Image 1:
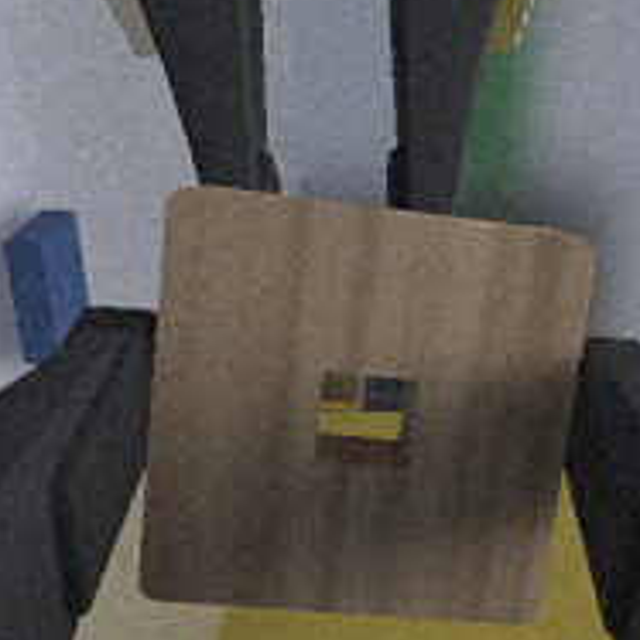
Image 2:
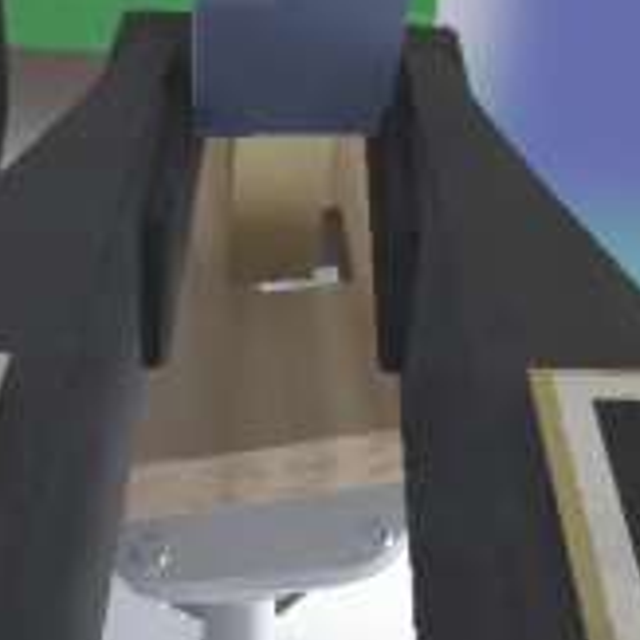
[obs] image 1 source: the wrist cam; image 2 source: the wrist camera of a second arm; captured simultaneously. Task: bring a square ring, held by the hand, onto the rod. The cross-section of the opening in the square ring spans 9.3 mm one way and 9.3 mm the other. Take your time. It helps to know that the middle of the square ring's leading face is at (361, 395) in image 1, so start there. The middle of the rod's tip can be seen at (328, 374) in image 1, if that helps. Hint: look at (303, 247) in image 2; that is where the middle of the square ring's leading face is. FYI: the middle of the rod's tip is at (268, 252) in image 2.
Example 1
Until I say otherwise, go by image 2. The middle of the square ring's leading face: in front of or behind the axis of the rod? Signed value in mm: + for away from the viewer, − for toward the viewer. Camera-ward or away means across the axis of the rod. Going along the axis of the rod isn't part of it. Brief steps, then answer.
Leading end at (303, 247), rod at (268, 252)
Gap along the axis ≈ 1.8 mm
Pushed straight on, it lands at (304, 236)
Its miss has a component of 19.6 px away from the viewer
Scale that way ≈ 8.17 px/mm
Offset = 19.6 / 8.17 = 2.4 mm
=> +2.4
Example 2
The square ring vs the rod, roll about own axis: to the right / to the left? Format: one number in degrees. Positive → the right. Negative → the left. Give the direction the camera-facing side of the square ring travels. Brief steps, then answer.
Across its leading end, its midline runs from (94, 270) to (498, 226)
Matched to the rod, that would run from (94, 260) to (500, 235)
So it's rolled about 3° to the right
=> +3
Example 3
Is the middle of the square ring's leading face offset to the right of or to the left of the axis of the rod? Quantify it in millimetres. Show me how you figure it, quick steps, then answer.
Leading end at (303, 247), rod at (268, 252)
Gap along the axis ≈ 1.8 mm
Pushed straight on, it lands at (304, 236)
Its miss has a component of 34.4 px to the right
Scale that way ≈ 10.05 px/mm
Offset = 34.4 / 10.05 = 3.4 mm
=> 3.4 mm right
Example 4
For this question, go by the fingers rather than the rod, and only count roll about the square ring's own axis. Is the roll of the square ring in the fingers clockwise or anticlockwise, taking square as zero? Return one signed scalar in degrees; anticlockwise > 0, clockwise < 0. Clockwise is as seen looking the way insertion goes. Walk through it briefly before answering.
Across its leading end, its midline runs from (94, 270) to (498, 226)
Square in the fingers, that would run from (94, 260) to (500, 235)
So it's rolled about 3° clockwise
=> -3
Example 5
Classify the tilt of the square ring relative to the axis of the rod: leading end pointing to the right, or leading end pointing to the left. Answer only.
Left
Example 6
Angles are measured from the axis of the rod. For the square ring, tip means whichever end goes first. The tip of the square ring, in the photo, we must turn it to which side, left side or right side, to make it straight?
right
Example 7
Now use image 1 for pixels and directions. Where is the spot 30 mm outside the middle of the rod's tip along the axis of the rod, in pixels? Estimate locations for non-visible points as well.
(311, 436)
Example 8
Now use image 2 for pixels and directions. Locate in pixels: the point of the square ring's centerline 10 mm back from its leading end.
(301, 300)
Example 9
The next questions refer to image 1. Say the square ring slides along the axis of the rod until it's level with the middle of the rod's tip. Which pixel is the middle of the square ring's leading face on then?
(361, 392)
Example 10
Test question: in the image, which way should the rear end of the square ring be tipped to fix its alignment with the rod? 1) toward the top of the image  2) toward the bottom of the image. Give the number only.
1
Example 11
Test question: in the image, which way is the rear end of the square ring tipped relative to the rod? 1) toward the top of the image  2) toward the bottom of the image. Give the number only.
2
